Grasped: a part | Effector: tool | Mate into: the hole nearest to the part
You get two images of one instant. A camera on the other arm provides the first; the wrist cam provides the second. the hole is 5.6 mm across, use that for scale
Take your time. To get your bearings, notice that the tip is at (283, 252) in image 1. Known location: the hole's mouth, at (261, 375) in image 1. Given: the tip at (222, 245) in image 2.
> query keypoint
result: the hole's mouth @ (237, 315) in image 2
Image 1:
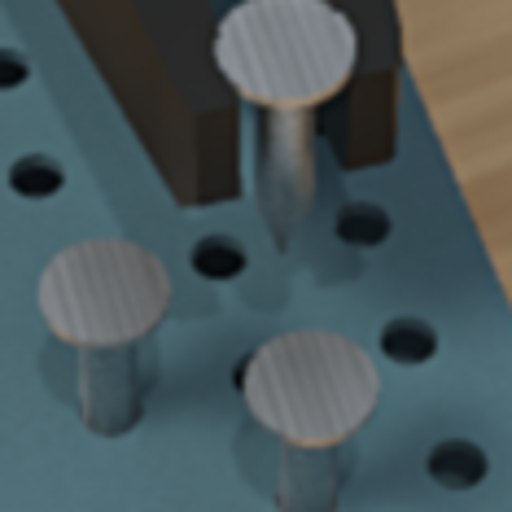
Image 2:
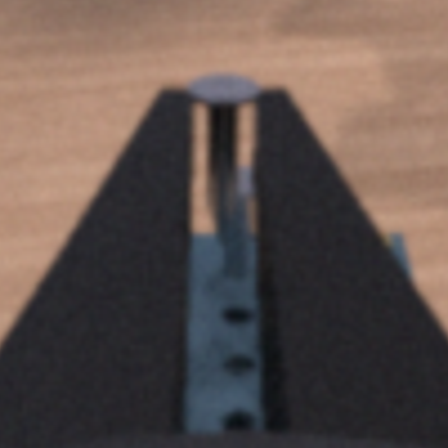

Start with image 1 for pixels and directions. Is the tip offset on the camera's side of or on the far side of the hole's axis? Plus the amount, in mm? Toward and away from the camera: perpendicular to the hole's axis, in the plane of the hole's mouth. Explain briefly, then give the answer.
Image 1: tip at (283, 252), hole at (261, 375)
Image 2: tip at (222, 245), hole at (237, 315)
Let g be the gap along the axis, d the offset away from image 1's camera, and s the offset to the right in image 1
s ≈ 1.7 mm
In image 1 it looks 11.1 mm out along the axis: 0.57 g + 0.82 d = 11.1
In image 2 it looks 11.4 mm out along the axis: 0.83 g - 0.53 d + 0.17 s = 11.4
Solving: g = 15.3 mm, d = 2.9 mm
Final answer: 2.9 mm to the far side

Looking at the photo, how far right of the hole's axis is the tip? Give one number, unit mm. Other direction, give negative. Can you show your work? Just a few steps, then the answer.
Tip at (283, 252), hole at (261, 375)
Gap along the axis ≈ 15.2 mm
Pushed straight in, it lands at (281, 350)
Its miss has a component of 18.7 px right
Scale that way ≈ 10.75 px/mm
Offset = 18.7 / 10.75 = 1.7 mm
Final answer: 1.7

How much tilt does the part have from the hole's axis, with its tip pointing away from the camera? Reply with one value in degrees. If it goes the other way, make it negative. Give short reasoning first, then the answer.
Tip at (283, 252)
20 mm back along its center line: (285, 109)
If it were straight, that would be at (287, 107)
The difference has a component of 2.4 px towards the camera
At about 9.19 px/mm, that's 2.4 / 9.19 = 0.3 mm
Its rear end leans asin(0.3 / 20) = 1° that way, so its tip points away from the camera
Final answer: 1

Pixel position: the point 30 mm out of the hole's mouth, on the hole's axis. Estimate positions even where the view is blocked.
(265, 173)

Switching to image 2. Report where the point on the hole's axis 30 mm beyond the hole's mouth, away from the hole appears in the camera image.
(237, 158)

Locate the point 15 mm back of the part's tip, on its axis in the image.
(223, 163)

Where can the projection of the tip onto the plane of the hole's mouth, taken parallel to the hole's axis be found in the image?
(222, 322)
